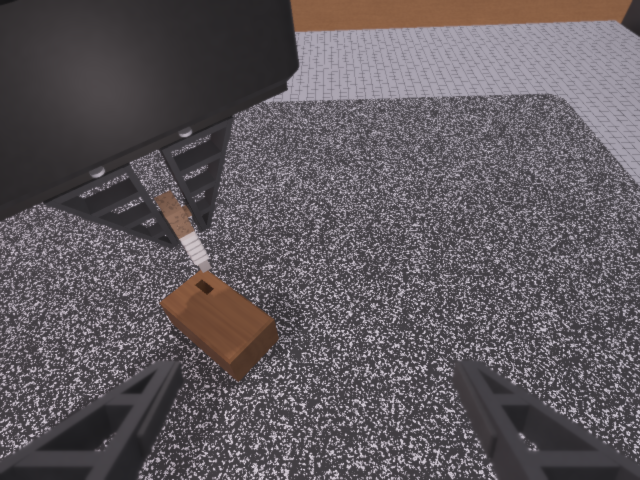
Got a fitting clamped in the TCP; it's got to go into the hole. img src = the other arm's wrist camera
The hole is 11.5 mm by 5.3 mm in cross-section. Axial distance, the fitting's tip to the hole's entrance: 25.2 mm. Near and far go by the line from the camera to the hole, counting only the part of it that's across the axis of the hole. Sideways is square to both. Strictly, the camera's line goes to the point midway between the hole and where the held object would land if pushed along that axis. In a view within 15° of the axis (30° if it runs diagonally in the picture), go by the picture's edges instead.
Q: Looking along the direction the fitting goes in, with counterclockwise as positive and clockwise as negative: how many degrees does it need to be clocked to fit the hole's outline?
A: 16.3°
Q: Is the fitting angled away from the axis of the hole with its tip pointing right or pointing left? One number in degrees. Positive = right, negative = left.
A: +4.8
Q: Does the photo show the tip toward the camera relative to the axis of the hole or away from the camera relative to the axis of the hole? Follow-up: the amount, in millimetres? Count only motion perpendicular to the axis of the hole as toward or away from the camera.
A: toward, 6.2 mm
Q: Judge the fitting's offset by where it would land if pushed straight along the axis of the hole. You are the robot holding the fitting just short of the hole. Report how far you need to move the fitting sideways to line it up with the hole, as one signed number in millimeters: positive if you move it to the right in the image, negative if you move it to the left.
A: -4.3 mm
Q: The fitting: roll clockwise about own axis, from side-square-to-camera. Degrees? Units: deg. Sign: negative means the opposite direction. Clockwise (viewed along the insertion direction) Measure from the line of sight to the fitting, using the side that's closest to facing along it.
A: -1.6
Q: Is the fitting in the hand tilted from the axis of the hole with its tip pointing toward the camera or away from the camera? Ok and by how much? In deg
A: away, 2.0°
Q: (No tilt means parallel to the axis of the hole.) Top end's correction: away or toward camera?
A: away
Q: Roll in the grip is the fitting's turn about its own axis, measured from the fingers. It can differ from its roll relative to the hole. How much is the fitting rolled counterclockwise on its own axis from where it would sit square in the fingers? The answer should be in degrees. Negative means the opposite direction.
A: 0.0
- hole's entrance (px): [204, 286]
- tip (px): [203, 264]
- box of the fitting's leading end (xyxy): [195, 255, 211, 272]
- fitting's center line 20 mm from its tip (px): [190, 241]
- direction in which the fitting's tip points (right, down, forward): [0.10, 0.62, 0.78]
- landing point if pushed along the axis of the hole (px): [214, 291]
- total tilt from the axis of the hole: 5.2°
